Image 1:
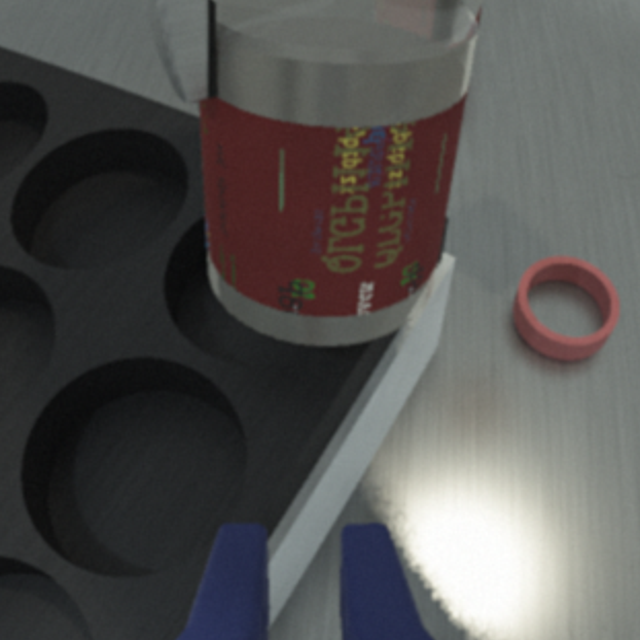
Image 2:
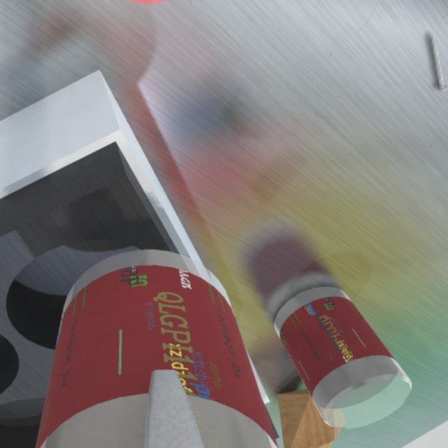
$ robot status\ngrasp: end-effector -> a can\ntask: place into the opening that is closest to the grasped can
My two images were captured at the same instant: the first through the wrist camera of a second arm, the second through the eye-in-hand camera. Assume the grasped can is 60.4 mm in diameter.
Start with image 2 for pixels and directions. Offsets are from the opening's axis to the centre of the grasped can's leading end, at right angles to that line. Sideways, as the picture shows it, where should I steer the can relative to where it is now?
Further left
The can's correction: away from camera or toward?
Away from the camera.
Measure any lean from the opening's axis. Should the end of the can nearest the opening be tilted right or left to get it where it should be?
left
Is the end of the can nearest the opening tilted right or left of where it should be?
right
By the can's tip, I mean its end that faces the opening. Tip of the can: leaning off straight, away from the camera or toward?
Away
